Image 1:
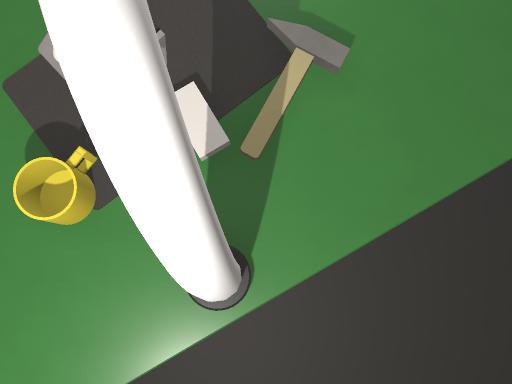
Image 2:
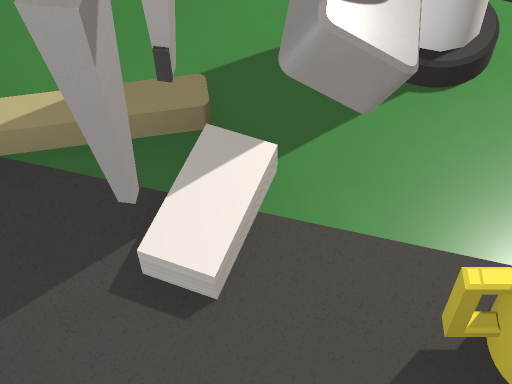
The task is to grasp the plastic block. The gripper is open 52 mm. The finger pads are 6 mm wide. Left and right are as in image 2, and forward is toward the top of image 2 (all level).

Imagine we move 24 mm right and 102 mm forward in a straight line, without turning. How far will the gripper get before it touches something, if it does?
All the way
